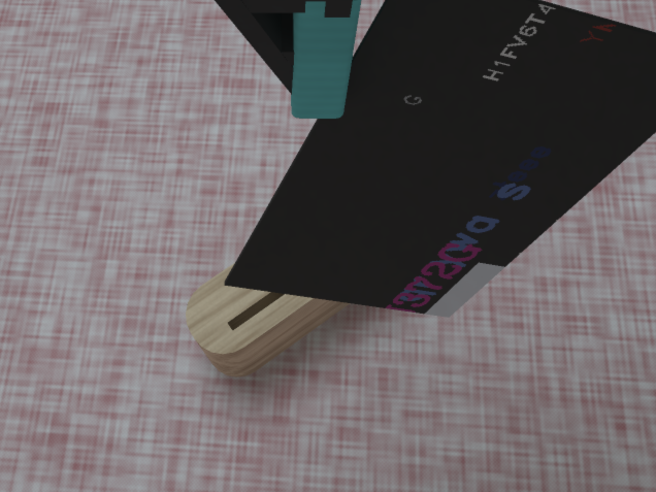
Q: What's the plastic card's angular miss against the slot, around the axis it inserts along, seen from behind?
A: 35 degrees clockwise
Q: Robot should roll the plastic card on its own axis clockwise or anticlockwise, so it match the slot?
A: anticlockwise
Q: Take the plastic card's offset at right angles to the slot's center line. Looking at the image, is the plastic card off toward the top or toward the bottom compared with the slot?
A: It's off toward the bottom of the image.
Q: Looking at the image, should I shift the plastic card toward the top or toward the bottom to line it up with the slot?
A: Shift it toward the top of the image.
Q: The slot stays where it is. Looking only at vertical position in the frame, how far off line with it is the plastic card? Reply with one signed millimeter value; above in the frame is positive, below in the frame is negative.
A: -23.3 mm
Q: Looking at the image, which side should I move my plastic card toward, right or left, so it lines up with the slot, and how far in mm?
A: Left, 8.3 mm
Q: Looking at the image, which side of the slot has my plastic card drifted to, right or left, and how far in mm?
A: Right, 8.3 mm
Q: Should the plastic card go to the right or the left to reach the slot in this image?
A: The left
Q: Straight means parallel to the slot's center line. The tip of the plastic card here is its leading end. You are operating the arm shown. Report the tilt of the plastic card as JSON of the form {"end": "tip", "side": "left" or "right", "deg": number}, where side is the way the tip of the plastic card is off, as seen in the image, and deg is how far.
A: {"end": "tip", "side": "left", "deg": 22}
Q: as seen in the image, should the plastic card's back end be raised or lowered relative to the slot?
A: it should be lowered.
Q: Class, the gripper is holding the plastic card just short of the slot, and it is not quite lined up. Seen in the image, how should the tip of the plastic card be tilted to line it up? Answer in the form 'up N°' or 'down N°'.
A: up 12°
